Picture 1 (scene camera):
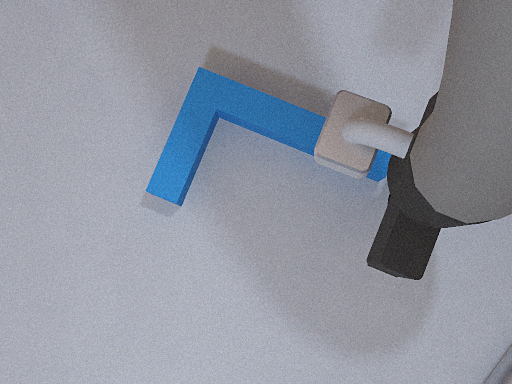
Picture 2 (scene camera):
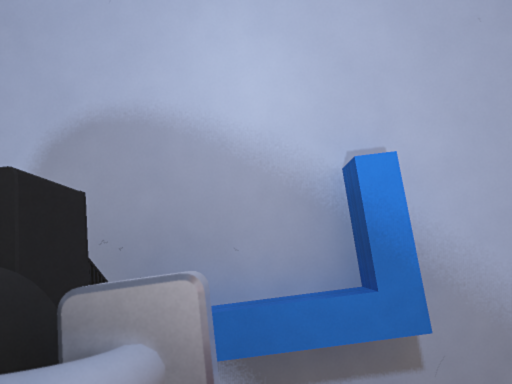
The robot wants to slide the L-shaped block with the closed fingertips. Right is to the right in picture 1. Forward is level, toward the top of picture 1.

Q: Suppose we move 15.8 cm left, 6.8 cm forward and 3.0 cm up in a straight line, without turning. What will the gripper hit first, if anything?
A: The L-shaped block
